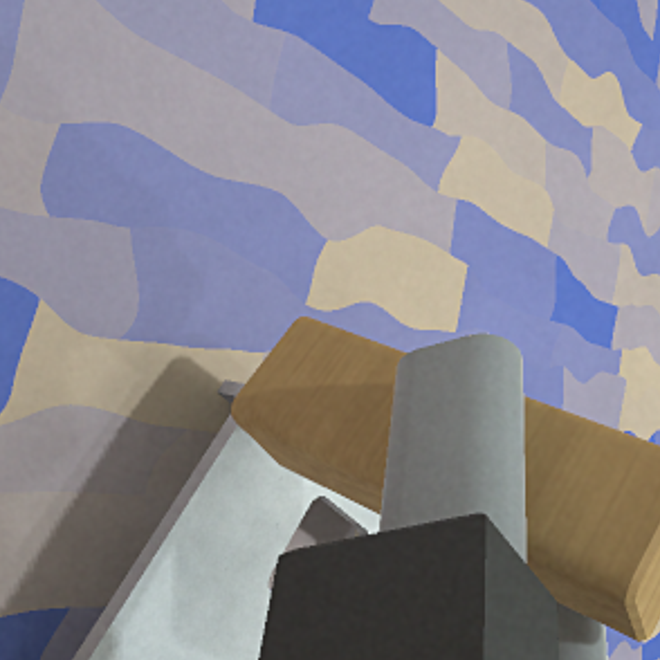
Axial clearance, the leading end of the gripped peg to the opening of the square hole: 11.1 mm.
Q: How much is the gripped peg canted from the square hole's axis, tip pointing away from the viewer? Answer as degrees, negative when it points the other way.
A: -7.9
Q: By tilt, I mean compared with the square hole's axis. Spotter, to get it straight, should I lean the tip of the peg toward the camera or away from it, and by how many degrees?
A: Away from the camera, 7.9°
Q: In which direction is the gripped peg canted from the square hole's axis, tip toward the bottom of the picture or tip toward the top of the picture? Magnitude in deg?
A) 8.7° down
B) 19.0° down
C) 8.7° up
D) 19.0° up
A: C
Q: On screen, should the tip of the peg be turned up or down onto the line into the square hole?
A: down
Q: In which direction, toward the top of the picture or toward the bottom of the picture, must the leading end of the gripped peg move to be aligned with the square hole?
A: down
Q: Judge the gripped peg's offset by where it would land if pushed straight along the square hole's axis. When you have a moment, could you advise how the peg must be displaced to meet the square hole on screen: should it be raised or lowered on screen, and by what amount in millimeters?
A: Lowered, 28.8 mm
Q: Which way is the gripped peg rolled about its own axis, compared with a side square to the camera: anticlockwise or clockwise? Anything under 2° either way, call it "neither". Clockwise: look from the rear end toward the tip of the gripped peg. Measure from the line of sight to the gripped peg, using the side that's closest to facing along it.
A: clockwise
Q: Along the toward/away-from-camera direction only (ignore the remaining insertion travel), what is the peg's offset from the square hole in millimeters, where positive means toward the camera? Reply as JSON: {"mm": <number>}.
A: {"mm": 31.4}
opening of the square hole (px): [322, 559]
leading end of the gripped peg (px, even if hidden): [292, 392]
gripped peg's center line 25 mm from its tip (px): [404, 440]
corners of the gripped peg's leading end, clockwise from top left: [299, 314], [347, 379], [285, 465], [226, 407]
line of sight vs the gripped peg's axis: 49.1°
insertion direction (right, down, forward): [-0.83, -0.14, 0.54]
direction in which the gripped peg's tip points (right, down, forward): [-0.84, -0.32, 0.44]
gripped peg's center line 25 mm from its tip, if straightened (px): [400, 412]
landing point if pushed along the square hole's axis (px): [250, 384]
